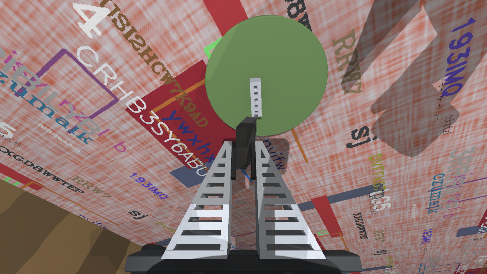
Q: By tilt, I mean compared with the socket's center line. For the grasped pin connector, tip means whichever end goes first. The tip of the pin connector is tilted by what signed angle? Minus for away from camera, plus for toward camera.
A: -9°
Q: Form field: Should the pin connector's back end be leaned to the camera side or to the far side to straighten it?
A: The back end should be leaned 9° to the far side.
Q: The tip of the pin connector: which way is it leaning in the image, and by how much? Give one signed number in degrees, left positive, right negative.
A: -19°
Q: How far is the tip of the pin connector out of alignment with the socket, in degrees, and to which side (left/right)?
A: 19 degrees, right
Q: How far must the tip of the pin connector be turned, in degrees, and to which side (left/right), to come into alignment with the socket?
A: 19 degrees, left
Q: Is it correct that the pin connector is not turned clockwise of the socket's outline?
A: No
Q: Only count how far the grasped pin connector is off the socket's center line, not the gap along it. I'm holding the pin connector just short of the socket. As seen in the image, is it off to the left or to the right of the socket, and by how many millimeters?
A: To the left, 2 mm
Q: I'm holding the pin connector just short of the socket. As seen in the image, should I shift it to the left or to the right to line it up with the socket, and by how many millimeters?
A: To the right, 2 mm
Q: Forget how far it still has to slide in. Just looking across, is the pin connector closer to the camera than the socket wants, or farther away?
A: farther away
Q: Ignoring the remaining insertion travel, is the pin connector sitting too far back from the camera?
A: Yes.
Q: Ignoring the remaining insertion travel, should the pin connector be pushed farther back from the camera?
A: No.
